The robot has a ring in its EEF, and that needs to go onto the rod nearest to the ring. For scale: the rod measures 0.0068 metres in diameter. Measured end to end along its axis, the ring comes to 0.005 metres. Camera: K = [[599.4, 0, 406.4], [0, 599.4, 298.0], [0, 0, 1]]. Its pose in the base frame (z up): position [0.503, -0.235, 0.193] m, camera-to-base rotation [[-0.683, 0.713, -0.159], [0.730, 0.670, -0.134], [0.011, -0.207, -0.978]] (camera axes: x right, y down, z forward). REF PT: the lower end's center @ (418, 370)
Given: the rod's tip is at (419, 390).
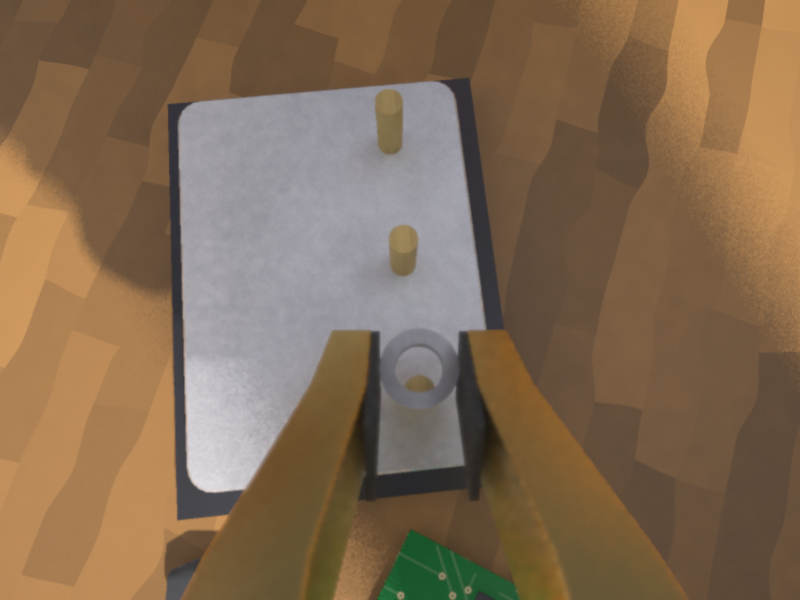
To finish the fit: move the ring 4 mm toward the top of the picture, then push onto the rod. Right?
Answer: No. That move goes the wrong way. Move the ring 4 mm toward the bottom of the picture. Then guide it straight on.
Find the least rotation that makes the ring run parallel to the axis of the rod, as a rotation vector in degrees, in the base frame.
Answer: [0, 0, 0]
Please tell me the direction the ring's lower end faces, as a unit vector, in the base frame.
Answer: [0.00, 0.00, -1.00]
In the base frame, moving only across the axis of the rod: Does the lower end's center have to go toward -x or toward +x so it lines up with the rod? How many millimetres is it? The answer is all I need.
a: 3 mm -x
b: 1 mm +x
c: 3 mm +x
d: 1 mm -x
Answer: c
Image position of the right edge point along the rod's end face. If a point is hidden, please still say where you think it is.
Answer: (435, 390)
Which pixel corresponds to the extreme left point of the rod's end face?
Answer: (404, 390)
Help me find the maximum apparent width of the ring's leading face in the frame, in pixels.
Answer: 77 px
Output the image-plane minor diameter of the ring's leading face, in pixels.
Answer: 76 px
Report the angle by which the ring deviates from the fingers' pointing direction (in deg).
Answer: 39°
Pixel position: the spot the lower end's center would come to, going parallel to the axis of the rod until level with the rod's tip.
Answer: (418, 370)
